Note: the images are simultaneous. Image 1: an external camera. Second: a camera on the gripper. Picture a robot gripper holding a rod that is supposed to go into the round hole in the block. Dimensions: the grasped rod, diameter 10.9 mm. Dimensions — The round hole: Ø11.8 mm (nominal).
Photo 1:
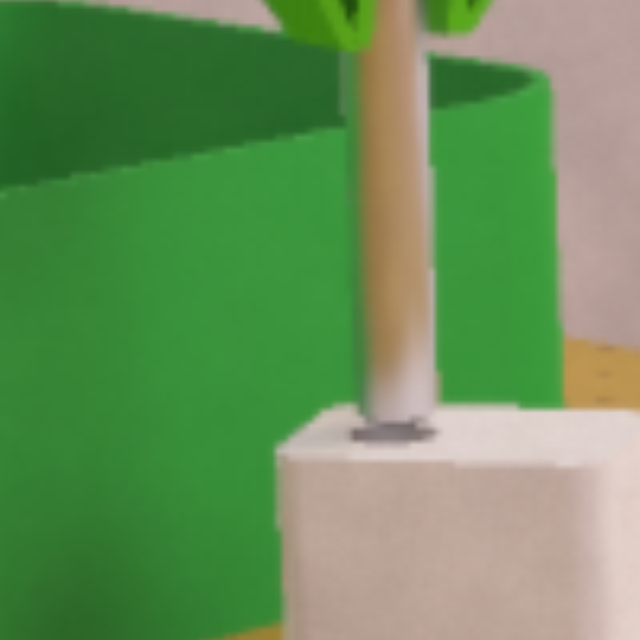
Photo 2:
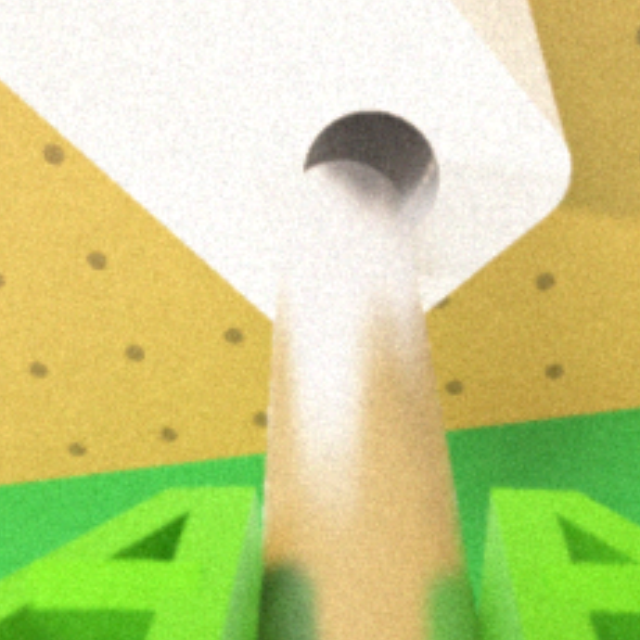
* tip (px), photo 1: [396, 415]
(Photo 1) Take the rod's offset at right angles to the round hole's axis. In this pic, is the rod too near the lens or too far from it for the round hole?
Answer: Too far
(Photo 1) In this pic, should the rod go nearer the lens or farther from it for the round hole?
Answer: Nearer
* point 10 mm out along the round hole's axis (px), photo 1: [389, 359]
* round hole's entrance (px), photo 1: [392, 433]
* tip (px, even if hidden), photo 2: [343, 220]
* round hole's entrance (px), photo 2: [371, 179]
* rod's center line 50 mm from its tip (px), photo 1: [384, 49]
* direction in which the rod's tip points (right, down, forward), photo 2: [-0.05, -0.64, 0.77]
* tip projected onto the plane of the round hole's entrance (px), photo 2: [343, 212]
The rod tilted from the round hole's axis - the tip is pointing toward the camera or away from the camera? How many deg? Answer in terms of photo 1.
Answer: away, 7°
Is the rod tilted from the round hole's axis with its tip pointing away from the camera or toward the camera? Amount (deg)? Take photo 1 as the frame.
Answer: away, 7°
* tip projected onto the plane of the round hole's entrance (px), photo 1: [396, 427]
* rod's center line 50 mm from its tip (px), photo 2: [364, 572]
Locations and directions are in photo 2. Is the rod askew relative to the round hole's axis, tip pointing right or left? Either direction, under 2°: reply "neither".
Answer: left
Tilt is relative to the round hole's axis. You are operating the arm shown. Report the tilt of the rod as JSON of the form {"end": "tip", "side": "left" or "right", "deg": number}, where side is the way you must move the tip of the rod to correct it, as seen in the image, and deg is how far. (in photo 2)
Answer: {"end": "tip", "side": "right", "deg": 2}
